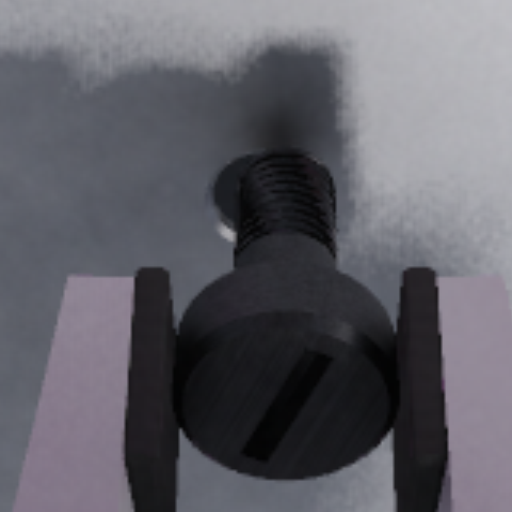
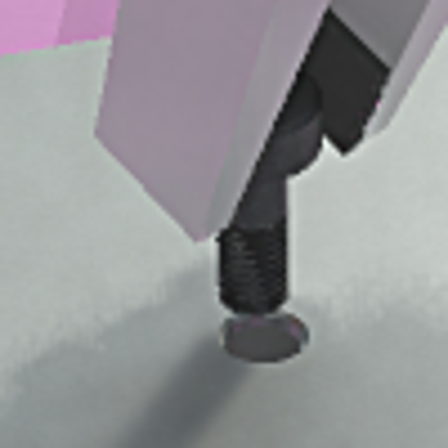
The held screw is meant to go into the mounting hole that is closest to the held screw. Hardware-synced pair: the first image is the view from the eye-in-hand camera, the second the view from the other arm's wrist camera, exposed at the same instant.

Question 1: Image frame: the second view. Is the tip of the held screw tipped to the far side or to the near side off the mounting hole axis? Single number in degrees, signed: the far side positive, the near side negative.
3

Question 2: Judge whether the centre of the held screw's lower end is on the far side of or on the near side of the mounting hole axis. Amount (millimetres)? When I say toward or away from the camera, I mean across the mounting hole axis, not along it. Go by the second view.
3.4 mm to the far side
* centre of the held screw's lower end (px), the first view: (285, 186)
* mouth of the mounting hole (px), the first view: (264, 200)
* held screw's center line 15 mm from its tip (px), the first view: (285, 298)
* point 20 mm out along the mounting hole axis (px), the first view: (275, 347)
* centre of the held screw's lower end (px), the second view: (253, 295)
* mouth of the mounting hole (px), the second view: (263, 335)
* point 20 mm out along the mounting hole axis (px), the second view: (265, 183)
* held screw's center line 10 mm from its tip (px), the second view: (252, 222)
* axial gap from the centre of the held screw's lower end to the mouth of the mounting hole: 2.9 mm
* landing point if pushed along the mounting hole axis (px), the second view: (253, 316)
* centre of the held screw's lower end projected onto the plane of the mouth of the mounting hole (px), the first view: (283, 167)
